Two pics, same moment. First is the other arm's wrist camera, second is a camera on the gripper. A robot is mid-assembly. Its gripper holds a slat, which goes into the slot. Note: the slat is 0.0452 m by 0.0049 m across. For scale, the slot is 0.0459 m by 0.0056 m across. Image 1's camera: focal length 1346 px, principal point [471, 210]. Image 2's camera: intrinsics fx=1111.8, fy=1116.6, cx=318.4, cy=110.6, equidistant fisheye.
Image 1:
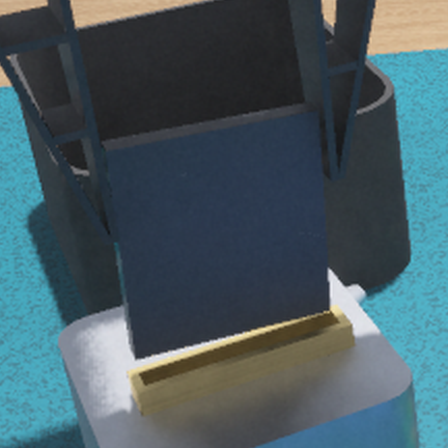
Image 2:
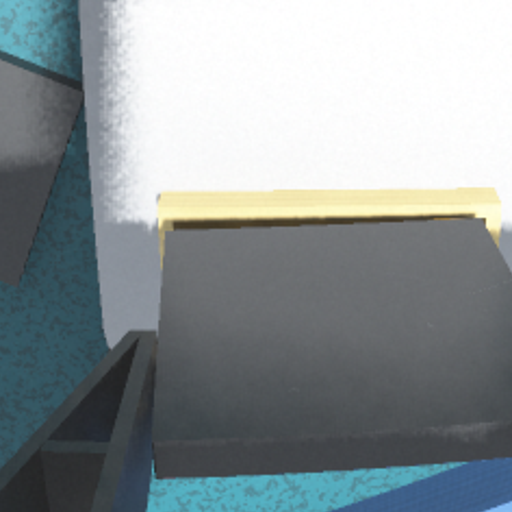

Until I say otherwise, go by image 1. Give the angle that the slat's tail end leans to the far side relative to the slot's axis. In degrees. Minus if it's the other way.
+1
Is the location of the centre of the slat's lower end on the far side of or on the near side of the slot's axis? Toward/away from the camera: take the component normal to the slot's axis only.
far side
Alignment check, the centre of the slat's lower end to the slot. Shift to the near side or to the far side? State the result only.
near side
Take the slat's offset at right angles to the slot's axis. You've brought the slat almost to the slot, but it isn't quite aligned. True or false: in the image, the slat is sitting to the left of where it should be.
True
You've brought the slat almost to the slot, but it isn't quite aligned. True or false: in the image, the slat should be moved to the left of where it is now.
False
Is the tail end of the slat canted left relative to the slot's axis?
no
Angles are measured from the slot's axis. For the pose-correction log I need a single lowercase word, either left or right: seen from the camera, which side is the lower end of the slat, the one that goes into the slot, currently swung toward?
left
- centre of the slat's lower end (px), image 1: [232, 330]
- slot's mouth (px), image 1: [241, 347]
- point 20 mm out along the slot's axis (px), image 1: [227, 272]
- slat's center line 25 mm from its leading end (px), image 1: [222, 232]
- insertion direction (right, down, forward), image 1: [0.07, 0.87, 0.49]
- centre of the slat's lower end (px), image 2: [325, 240]
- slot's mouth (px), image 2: [330, 237]
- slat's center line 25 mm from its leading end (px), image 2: [346, 328]
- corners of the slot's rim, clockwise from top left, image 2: [172, 220], [486, 217], [484, 251], [174, 255]
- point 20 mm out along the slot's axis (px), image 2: [336, 303]
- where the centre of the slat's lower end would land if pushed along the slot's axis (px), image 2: [324, 227]
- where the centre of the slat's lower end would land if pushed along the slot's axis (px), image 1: [235, 345]
